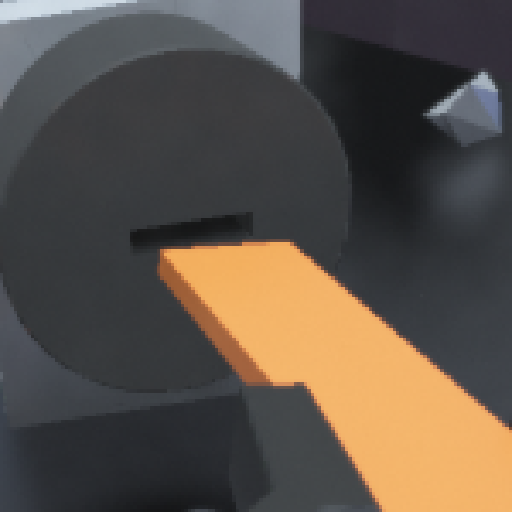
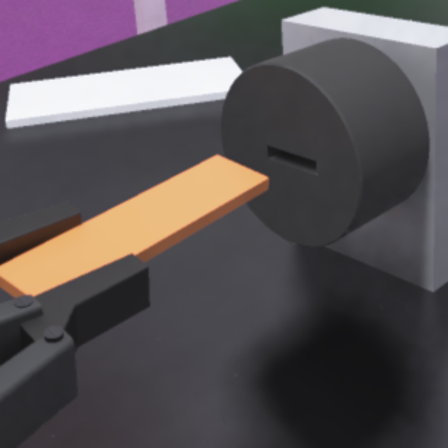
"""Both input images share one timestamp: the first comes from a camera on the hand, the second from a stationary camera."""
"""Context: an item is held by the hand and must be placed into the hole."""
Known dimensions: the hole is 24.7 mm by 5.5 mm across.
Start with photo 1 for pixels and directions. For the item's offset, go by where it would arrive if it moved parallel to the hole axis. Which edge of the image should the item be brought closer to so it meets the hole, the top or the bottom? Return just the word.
bottom
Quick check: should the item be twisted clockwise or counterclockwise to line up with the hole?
counterclockwise
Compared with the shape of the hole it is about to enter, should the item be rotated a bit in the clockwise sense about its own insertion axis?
No
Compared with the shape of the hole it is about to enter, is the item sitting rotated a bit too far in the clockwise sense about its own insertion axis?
Yes
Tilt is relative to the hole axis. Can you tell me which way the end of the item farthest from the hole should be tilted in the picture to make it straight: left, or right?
Left
